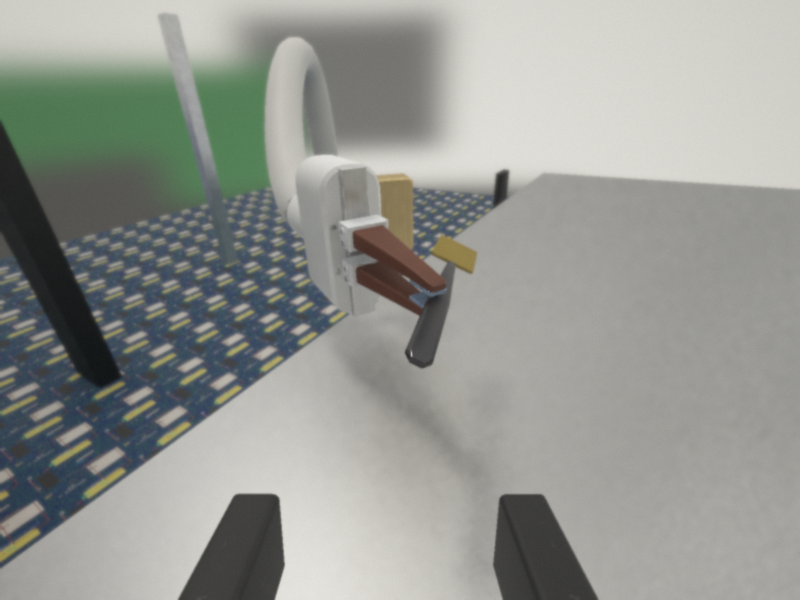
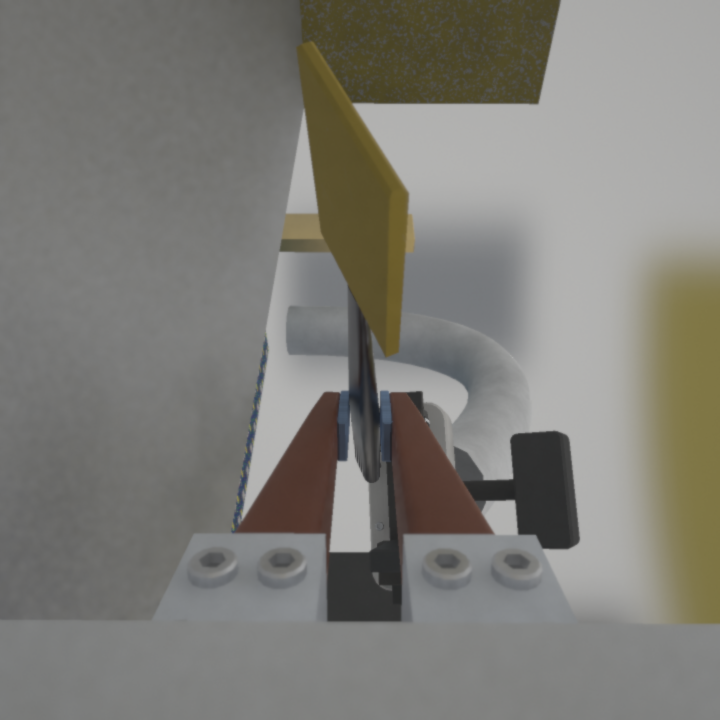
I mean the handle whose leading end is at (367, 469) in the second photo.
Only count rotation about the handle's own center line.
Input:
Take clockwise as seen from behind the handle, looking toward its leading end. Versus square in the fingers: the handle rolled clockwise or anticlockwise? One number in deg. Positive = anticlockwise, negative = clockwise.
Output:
24.0
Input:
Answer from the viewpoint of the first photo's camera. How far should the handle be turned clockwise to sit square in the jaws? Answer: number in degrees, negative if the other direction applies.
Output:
-24.0
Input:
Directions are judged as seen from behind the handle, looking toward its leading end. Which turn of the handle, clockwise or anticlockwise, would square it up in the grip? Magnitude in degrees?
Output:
24.0 degrees clockwise
